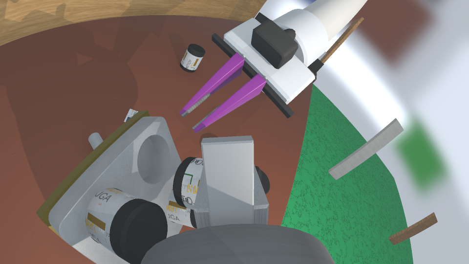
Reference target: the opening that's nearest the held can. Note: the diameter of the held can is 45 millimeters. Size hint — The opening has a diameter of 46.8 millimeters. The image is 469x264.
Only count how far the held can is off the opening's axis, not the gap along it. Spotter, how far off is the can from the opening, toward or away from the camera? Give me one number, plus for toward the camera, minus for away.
-9 mm

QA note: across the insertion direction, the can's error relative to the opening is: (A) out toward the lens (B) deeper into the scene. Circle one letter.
B

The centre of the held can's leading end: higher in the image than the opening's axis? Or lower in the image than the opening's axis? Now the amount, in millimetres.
lower, 15 mm

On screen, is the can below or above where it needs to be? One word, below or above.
below

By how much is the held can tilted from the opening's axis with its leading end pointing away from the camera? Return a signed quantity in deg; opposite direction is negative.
-1
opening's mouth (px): [155, 159]
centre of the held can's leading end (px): [186, 181]
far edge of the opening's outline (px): [169, 163]
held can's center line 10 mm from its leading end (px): [196, 183]
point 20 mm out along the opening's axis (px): [171, 162]
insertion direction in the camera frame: [-0.95, -0.04, 0.31]
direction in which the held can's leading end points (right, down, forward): [-0.95, -0.08, 0.30]
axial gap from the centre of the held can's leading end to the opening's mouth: 33 mm
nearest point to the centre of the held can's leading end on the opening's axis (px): [183, 164]
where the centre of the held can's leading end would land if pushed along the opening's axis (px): [158, 175]
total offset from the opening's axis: 17 mm
